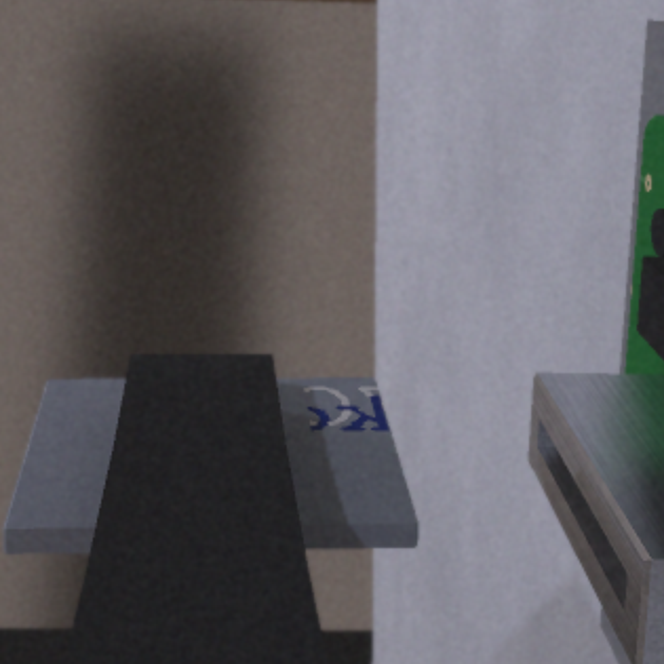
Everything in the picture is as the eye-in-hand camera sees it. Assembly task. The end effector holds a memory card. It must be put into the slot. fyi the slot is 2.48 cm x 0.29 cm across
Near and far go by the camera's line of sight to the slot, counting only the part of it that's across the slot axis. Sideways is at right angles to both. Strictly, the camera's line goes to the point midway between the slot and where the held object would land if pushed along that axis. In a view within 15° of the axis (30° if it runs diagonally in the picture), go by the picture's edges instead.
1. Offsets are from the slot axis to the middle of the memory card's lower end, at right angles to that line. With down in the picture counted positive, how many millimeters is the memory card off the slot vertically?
-4 mm
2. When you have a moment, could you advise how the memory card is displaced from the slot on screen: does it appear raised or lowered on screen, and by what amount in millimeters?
Raised, 4 mm
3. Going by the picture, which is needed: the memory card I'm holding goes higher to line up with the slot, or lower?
lower
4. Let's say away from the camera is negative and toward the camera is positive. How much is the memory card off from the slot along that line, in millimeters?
-4 mm
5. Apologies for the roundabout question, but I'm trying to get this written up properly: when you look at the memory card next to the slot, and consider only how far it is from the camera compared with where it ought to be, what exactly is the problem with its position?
It's too far from the camera
